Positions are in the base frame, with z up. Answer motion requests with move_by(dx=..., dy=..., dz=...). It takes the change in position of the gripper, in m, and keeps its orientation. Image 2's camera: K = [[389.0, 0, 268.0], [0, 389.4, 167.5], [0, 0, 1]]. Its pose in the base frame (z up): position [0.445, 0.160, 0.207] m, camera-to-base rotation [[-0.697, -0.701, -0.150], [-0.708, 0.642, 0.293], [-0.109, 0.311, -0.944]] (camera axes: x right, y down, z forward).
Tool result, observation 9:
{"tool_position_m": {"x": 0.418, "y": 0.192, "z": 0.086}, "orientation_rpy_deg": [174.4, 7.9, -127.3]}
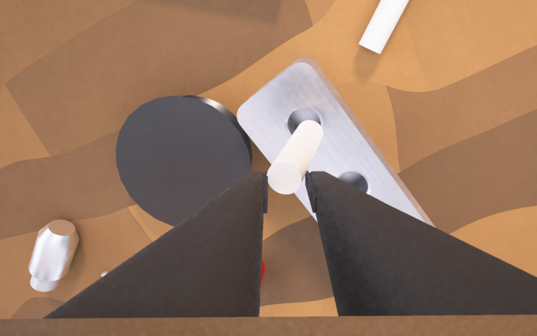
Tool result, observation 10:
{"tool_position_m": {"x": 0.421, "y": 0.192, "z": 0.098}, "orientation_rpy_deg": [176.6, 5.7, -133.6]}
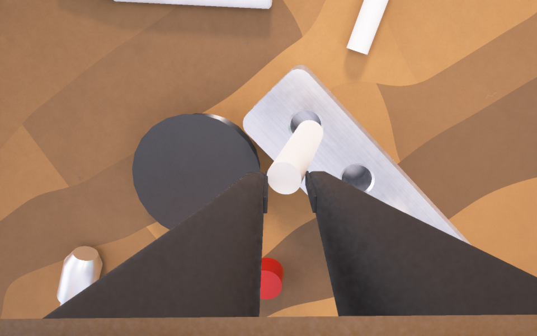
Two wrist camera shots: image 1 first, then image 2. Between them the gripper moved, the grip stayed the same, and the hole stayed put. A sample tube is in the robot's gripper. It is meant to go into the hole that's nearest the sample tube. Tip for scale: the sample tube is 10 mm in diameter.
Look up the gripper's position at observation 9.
{"x": 0.418, "y": 0.192, "z": 0.086}
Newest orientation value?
[176.6, 5.7, -133.6]
